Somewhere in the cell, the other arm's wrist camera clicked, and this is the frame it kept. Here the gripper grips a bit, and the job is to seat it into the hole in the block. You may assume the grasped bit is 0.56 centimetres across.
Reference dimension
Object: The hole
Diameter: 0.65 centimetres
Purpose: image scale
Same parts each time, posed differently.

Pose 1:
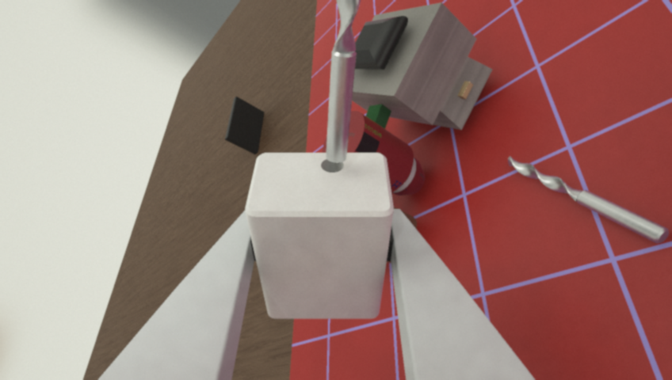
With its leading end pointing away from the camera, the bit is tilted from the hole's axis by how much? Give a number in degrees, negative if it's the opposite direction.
-4.6

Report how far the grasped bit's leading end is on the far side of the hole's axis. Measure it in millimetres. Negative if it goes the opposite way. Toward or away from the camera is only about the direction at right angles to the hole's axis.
-2

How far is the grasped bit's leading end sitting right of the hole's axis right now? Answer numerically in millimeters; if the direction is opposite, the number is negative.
+1

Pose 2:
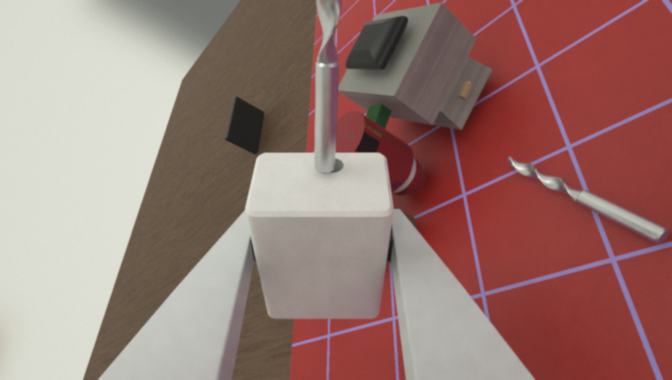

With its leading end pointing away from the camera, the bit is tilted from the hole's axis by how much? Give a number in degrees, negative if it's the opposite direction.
-9.0

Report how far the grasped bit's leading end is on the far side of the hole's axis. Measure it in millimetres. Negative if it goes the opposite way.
-2

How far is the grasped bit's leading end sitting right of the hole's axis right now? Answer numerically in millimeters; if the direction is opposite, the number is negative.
-2

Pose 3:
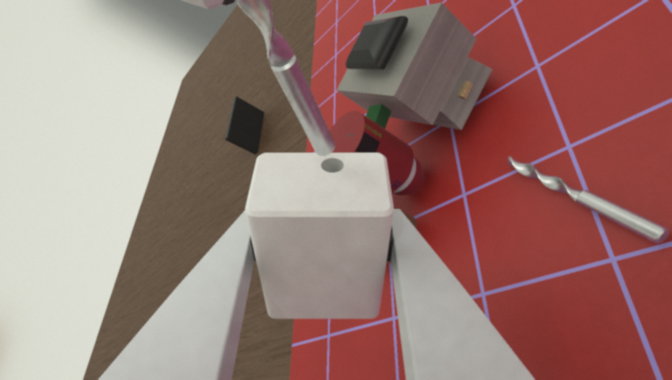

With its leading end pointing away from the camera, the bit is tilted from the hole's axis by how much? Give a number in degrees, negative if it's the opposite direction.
+11.6

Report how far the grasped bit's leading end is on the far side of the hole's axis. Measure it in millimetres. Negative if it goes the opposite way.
-2

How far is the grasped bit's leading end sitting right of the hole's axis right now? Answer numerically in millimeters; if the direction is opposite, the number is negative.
-2

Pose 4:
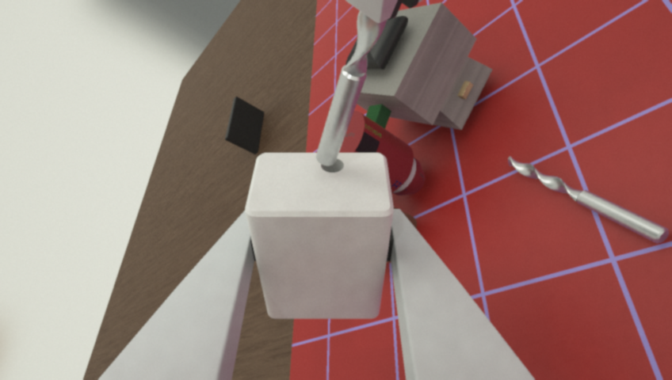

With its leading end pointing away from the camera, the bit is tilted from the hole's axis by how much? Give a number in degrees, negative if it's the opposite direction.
+9.7

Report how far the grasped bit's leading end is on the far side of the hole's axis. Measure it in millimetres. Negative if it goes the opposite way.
-1

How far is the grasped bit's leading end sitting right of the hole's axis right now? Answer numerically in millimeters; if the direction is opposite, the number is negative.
-2

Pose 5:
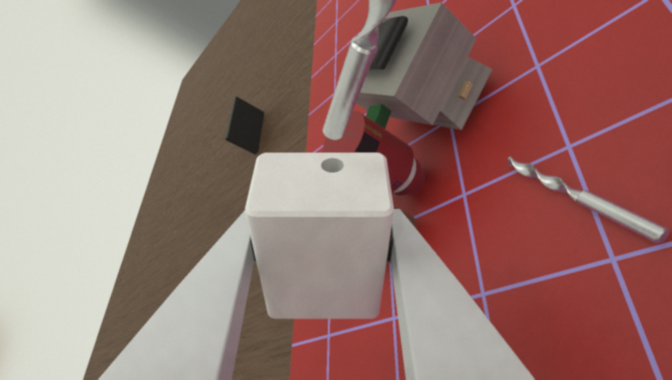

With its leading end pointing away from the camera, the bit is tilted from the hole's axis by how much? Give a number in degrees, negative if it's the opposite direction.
+15.3

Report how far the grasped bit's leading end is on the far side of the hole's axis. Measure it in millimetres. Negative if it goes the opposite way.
+1

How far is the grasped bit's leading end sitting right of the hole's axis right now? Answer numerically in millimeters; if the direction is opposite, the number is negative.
0

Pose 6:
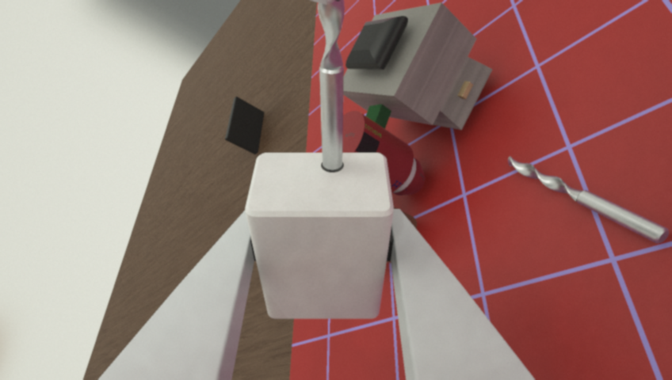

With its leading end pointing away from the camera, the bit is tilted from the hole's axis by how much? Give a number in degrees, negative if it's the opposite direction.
0.0

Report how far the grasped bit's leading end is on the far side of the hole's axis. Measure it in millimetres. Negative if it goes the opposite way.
0

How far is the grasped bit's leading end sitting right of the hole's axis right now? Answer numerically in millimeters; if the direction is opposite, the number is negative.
0

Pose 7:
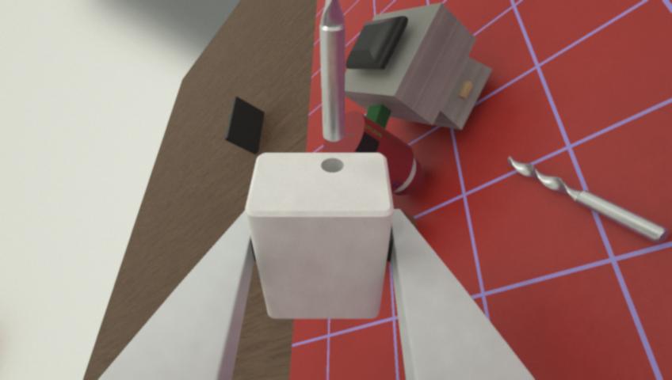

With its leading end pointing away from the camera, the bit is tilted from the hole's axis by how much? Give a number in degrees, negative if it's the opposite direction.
-0.4

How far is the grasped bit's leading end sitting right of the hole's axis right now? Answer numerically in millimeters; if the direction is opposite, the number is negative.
0

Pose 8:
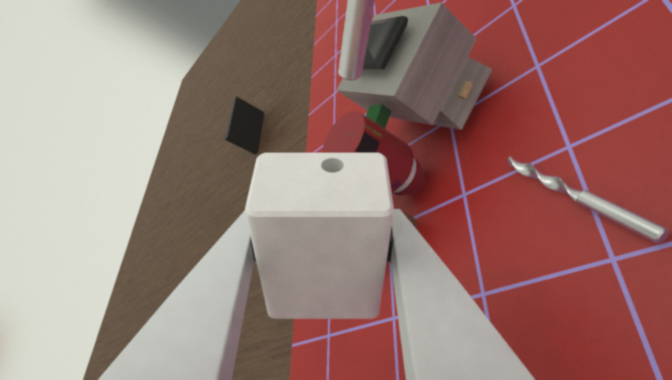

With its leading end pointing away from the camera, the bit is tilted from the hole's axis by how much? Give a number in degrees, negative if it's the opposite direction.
+4.0

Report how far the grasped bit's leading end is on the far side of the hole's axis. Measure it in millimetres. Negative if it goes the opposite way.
+2

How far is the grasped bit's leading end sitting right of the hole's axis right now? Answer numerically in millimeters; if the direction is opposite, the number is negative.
+4
